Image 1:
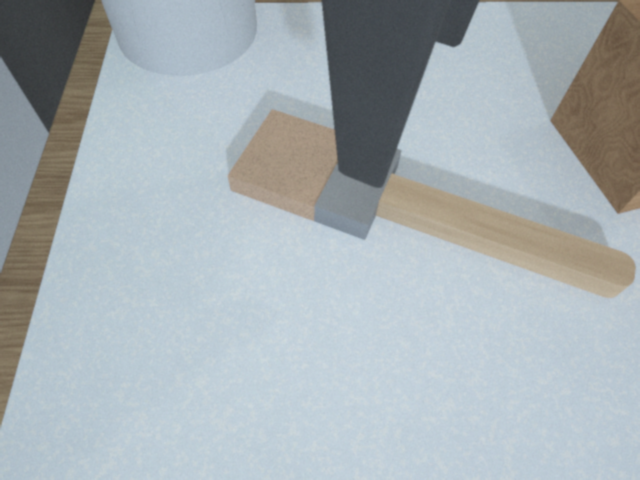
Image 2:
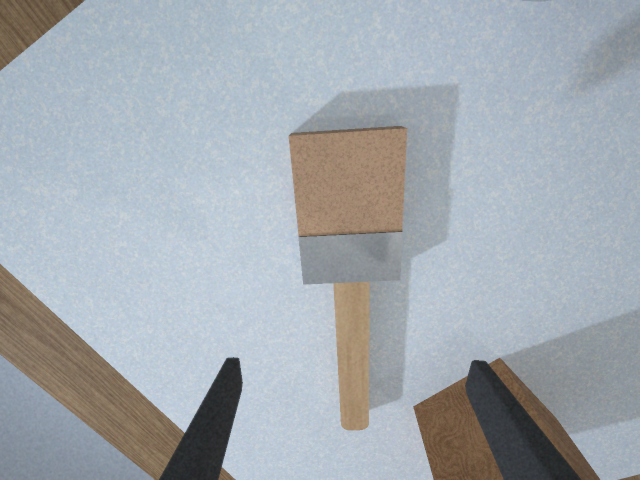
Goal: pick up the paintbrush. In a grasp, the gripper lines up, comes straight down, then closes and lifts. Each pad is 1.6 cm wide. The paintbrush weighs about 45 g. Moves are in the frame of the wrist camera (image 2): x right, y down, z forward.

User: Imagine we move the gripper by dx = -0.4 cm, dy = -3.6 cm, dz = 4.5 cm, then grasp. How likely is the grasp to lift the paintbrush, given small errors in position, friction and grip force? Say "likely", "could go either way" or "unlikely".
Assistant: could go either way

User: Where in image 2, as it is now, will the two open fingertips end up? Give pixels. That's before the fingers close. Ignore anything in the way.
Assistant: [257, 258] and [416, 259]

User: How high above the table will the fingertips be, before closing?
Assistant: 1.2 cm
